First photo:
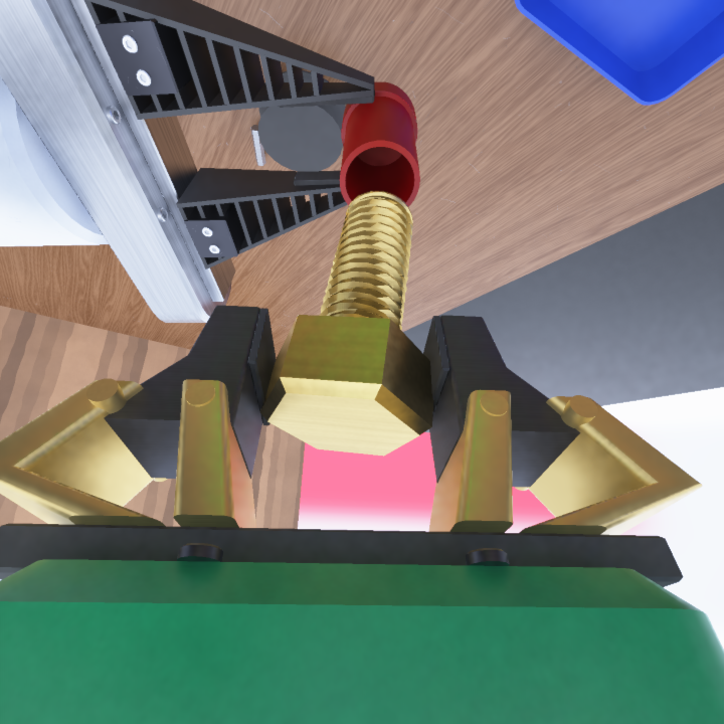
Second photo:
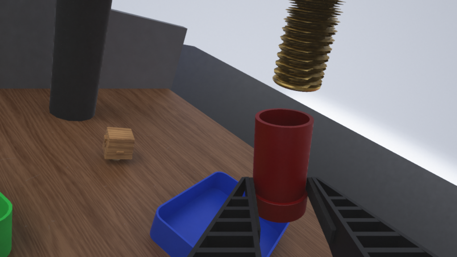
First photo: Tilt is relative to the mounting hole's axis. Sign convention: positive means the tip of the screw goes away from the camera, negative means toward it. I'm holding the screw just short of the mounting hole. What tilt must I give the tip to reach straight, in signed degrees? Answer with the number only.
6.5
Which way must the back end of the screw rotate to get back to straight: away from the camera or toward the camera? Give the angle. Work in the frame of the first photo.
Toward the camera, 6.5°
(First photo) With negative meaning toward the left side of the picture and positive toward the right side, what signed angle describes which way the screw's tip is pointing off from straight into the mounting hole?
+7.1°
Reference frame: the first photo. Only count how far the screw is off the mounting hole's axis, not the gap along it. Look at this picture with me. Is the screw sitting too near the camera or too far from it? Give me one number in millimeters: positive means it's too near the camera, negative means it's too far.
-4 mm
